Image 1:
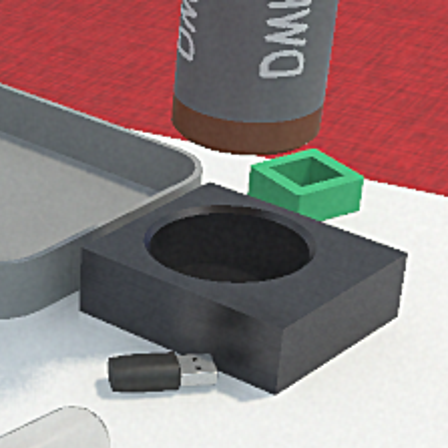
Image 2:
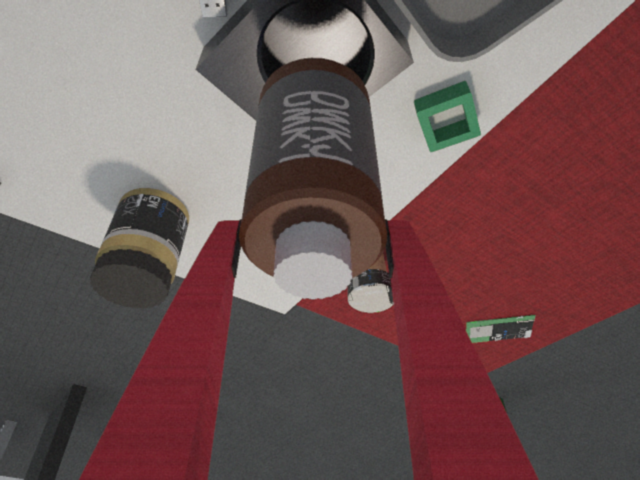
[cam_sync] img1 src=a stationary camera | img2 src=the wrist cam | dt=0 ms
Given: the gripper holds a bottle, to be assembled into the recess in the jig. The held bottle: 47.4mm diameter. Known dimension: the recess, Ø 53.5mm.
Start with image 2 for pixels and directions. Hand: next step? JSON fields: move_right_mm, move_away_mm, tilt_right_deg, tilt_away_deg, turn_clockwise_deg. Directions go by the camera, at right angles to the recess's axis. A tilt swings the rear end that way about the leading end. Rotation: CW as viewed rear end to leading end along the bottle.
{"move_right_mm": 0.2, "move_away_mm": -1.3, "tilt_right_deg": 0, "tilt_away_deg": -1, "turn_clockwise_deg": 0}
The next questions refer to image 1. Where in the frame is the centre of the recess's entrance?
[229, 242]
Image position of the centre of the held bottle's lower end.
[244, 128]
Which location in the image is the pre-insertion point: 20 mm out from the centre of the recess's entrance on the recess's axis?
[234, 187]
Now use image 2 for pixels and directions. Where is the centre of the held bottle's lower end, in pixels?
[314, 107]
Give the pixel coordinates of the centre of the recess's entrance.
[315, 59]
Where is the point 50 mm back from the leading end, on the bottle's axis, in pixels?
[313, 186]
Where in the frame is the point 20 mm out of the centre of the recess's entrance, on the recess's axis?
[315, 80]
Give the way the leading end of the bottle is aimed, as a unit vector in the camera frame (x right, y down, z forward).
[0.00, -0.76, 0.65]
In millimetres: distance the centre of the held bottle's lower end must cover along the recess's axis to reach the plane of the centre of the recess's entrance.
40 mm
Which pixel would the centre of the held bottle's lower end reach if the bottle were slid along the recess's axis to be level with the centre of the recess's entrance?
[315, 61]
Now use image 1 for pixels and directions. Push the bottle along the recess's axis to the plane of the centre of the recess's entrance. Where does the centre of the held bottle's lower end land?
[233, 242]
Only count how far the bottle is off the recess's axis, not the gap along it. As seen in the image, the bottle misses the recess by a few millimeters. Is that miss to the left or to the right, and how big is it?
To the right, 1 mm
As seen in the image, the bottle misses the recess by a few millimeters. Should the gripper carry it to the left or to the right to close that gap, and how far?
To the left, 1 mm
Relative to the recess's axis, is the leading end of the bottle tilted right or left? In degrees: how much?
left, 1°
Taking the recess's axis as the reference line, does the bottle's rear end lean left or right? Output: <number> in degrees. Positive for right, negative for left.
1
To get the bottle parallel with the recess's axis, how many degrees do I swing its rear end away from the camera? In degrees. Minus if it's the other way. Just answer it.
0
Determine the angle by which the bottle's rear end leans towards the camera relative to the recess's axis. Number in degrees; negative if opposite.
0
